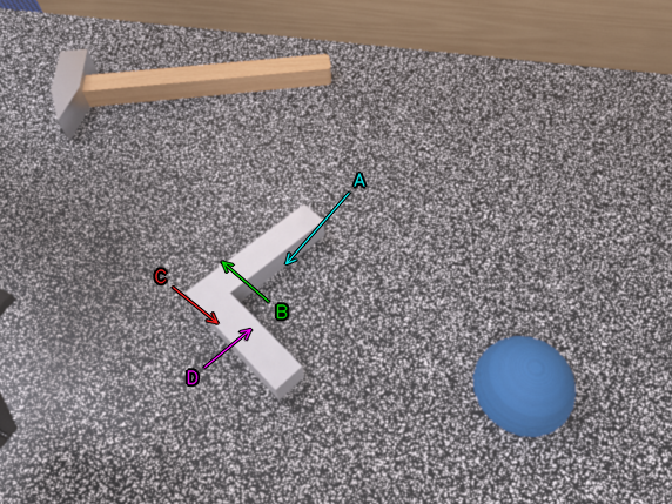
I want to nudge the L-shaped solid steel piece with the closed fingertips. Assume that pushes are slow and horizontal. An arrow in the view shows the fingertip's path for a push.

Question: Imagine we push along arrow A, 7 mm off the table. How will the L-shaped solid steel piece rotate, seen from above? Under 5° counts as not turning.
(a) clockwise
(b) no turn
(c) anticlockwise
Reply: b
